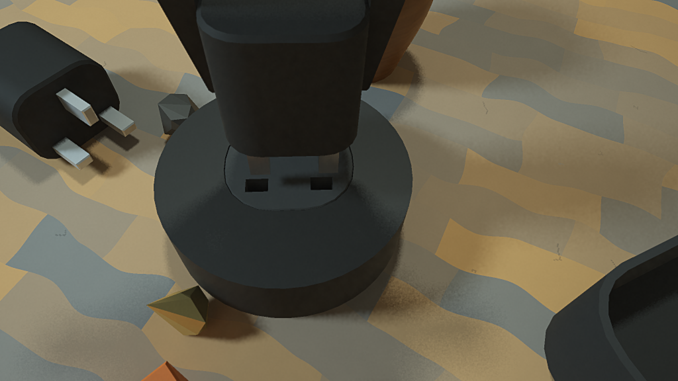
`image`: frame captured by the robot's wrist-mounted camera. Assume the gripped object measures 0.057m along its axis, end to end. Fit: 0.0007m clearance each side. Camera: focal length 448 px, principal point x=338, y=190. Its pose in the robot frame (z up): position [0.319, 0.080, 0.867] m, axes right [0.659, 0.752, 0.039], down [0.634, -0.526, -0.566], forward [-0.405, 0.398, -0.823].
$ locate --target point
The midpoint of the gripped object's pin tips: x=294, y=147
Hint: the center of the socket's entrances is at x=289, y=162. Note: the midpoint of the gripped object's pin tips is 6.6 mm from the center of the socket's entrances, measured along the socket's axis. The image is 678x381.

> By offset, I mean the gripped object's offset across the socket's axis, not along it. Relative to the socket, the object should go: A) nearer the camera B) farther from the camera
A
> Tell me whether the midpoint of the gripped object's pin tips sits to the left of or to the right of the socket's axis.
Right
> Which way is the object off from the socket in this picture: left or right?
right
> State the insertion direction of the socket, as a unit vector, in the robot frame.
[0.00, 0.00, -1.00]
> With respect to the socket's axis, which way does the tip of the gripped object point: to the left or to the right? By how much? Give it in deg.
0°
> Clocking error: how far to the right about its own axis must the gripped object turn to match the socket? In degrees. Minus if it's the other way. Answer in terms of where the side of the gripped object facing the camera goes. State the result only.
0
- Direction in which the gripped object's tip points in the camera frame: [-0.04, 0.57, 0.82]
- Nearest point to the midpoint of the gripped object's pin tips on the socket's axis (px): x=288, y=150
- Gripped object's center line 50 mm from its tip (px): x=285, y=18
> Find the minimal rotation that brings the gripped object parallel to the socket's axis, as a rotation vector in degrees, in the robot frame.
[0, 0, 0]
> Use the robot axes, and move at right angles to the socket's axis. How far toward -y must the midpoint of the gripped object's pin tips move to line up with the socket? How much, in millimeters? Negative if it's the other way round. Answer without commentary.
2.3
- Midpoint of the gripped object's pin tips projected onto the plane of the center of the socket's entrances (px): x=295, y=159
